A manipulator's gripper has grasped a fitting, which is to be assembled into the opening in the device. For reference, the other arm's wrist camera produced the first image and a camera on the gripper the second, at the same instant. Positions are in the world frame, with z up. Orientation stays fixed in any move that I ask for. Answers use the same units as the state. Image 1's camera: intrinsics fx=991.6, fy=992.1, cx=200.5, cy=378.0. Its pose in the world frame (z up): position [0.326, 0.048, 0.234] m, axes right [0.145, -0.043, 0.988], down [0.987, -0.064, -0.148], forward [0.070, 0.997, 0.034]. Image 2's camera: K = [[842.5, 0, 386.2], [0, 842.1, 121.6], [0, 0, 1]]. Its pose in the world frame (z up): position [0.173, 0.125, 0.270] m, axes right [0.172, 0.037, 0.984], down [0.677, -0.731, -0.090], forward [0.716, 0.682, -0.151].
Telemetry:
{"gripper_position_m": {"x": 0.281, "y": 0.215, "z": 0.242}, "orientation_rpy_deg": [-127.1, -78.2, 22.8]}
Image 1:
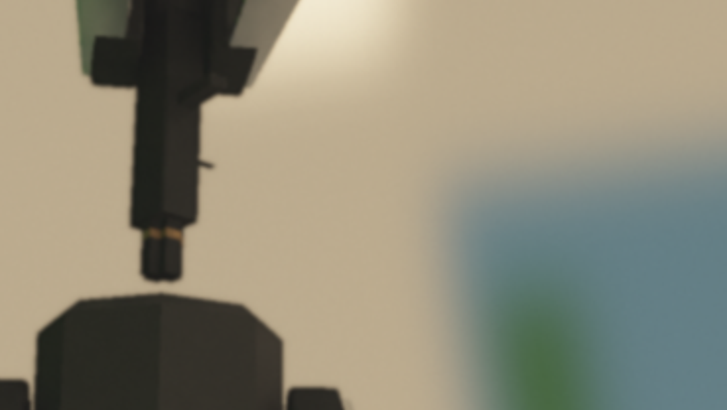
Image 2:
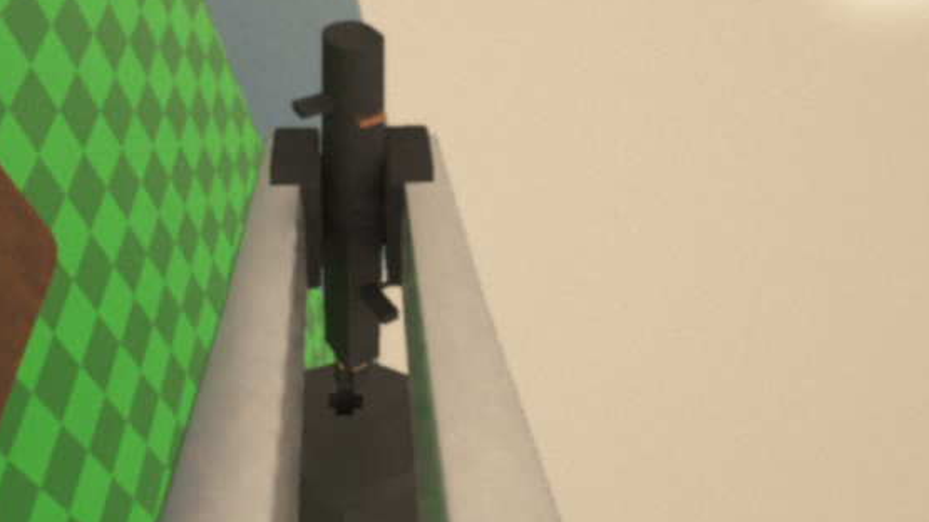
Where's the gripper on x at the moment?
0.281 m
